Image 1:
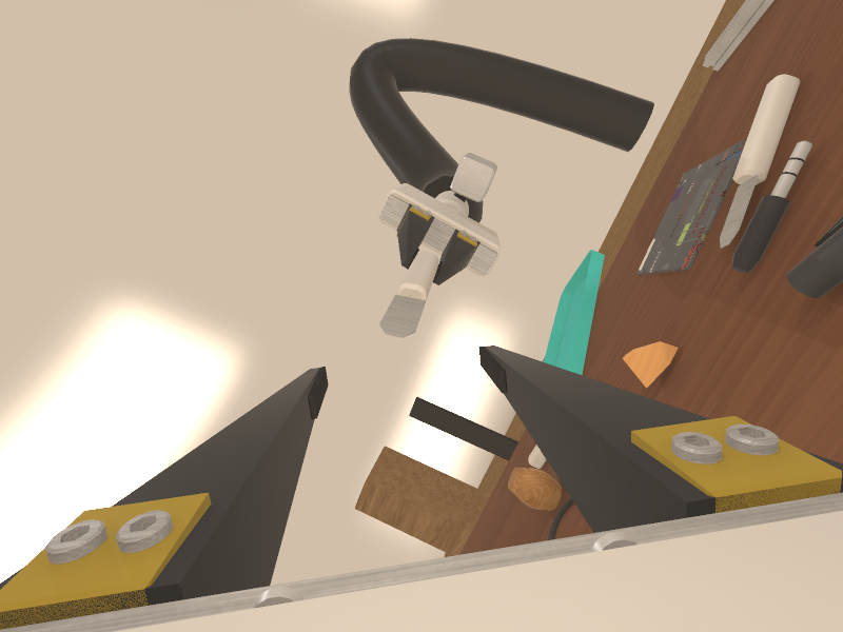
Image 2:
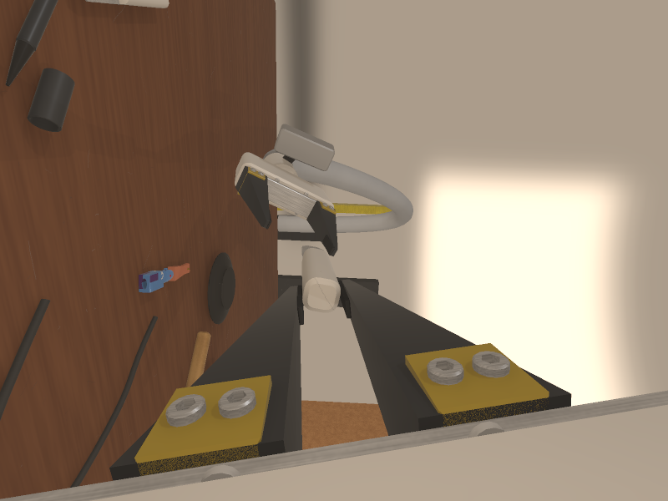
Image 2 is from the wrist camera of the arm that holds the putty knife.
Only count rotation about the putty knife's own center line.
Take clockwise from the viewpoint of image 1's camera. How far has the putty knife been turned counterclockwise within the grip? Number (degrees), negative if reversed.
18
